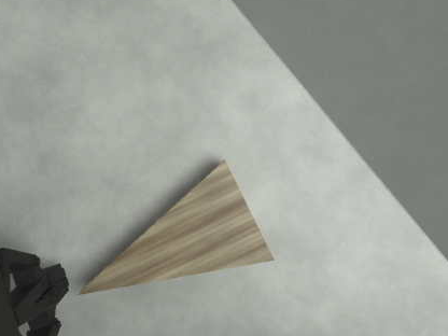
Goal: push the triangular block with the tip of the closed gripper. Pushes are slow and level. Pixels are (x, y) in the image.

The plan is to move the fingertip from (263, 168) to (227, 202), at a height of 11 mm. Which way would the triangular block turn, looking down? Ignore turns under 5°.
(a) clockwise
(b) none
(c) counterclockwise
b
